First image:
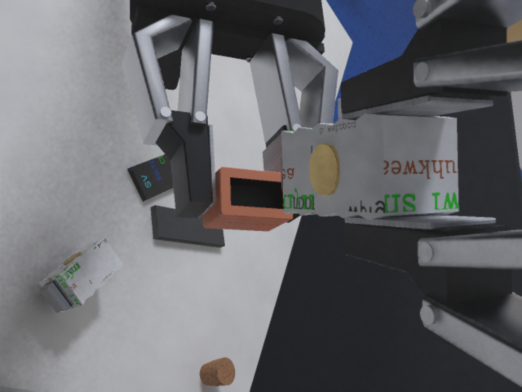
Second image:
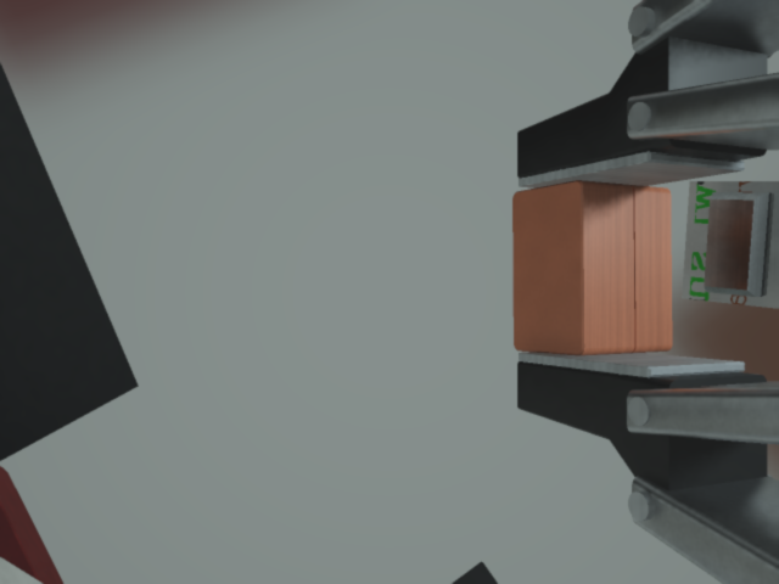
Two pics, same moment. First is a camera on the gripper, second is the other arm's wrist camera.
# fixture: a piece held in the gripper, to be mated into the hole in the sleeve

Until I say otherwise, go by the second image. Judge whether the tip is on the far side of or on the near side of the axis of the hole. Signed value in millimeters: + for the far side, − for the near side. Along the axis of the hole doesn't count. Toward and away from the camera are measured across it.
0.5
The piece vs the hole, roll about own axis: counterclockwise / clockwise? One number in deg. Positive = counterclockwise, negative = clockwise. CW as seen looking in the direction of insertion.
6.8
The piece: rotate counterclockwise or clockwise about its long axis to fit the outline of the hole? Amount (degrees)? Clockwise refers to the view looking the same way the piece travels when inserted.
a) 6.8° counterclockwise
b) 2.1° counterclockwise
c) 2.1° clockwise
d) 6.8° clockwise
d
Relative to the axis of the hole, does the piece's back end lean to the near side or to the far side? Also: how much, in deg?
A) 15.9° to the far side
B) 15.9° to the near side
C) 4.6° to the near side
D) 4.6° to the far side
A
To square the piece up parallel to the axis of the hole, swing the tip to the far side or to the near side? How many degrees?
15.9° to the far side
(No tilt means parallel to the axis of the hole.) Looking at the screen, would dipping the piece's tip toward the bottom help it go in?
No
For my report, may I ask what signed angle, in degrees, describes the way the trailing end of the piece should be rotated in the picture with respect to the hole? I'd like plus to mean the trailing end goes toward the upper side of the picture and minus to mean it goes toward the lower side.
-2.5°
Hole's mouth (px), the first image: (257, 193)
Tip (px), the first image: (304, 172)
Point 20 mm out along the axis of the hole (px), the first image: (277, 179)
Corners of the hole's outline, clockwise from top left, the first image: (229, 177), (282, 182), (283, 209), (230, 205)
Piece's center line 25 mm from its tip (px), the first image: (342, 170)
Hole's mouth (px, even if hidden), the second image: (633, 271)
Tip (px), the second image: (728, 244)
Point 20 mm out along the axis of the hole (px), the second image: (698, 272)
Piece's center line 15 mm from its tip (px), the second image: (753, 243)
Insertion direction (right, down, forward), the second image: [-0.87, 0.00, -0.49]
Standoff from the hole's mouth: 30.1 mm
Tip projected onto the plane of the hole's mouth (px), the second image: (633, 239)
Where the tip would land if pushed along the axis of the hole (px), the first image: (271, 194)
